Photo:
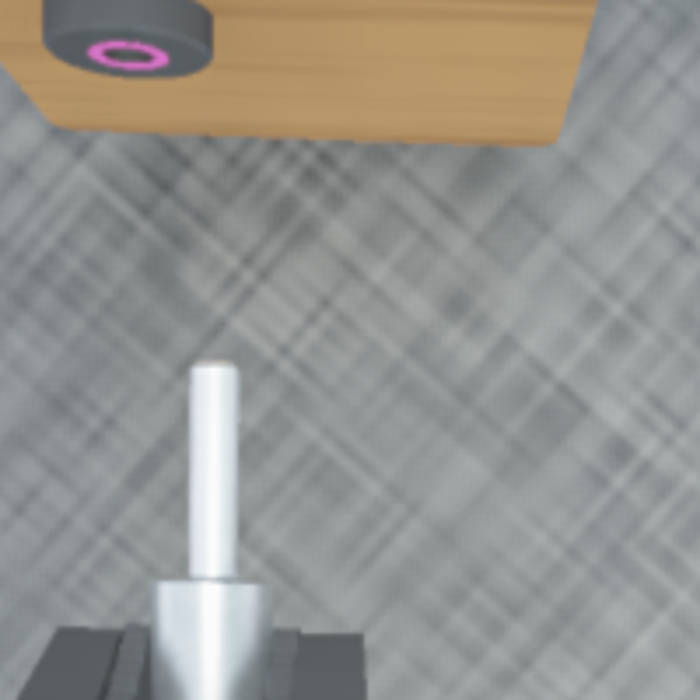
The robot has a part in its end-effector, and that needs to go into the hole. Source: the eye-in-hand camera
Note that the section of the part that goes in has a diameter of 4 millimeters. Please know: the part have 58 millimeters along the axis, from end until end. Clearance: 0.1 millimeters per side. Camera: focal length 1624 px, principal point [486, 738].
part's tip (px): [214, 362]
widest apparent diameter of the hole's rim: 54 px
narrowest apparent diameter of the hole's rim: 16 px
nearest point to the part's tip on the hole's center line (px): [127, 358]
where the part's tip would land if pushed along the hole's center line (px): [217, 62]
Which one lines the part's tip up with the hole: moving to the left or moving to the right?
left
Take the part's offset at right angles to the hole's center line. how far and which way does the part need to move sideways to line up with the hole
7 mm left
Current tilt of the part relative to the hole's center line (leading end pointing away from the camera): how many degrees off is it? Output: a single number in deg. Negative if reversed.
0
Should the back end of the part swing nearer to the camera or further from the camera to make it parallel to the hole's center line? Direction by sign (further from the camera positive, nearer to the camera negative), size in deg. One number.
0
